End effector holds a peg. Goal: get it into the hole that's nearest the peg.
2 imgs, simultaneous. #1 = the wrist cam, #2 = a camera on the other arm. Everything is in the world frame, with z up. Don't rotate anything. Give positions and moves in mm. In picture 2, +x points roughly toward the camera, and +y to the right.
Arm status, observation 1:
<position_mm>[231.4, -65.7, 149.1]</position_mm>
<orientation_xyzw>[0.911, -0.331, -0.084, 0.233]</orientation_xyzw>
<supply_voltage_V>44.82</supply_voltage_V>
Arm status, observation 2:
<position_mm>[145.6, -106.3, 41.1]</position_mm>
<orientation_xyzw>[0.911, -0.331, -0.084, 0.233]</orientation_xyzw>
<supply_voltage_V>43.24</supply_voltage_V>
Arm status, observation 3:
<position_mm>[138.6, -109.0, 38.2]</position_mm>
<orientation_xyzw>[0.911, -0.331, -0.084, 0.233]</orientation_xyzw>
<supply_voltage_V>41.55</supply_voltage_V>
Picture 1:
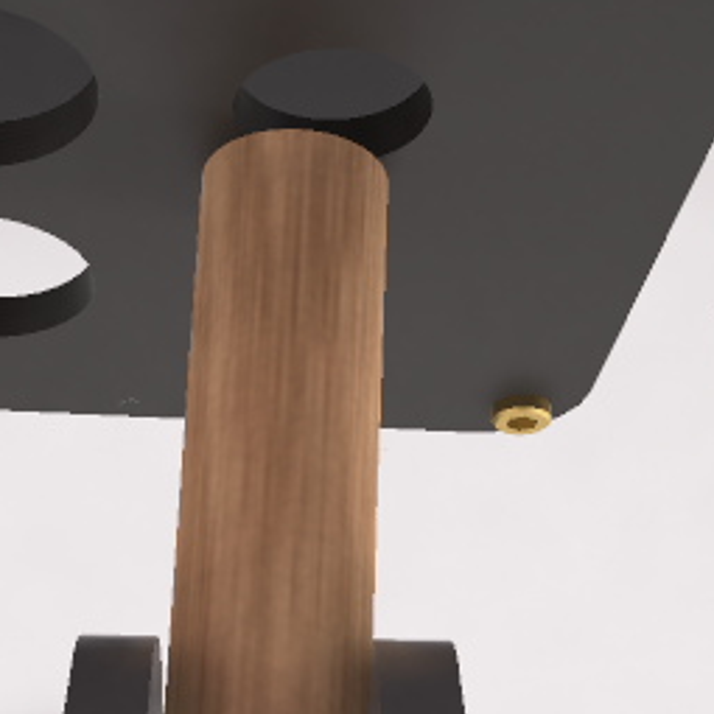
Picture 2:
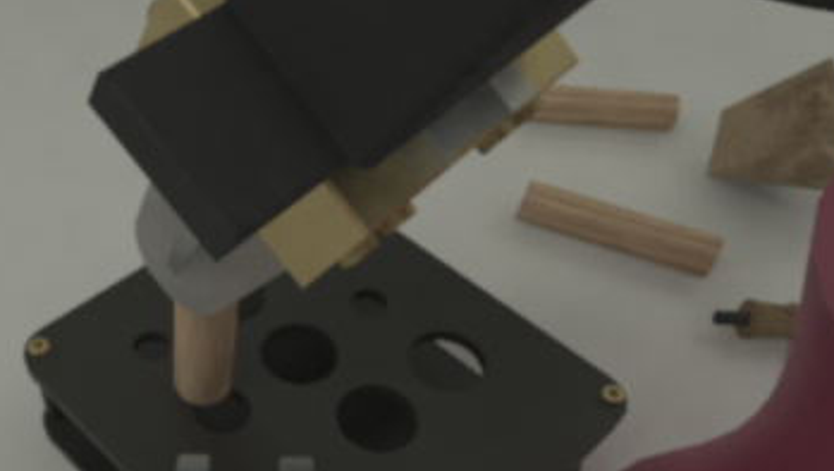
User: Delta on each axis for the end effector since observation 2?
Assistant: [-7.0, -2.7, -2.9]
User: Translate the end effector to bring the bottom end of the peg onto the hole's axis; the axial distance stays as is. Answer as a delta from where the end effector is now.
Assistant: [7.6, 5.1, 0.0]
